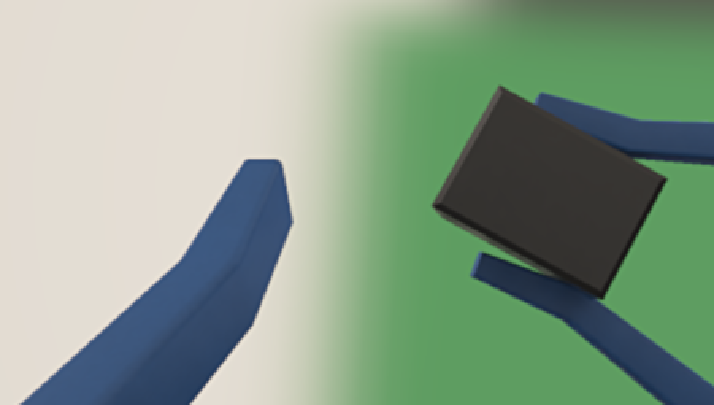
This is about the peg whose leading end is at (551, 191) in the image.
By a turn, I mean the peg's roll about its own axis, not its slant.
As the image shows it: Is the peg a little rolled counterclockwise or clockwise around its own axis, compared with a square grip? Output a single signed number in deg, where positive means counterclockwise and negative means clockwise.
-9
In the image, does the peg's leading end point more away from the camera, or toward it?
toward
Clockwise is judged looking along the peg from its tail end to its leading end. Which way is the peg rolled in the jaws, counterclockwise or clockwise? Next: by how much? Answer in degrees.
counterclockwise, 9 deg
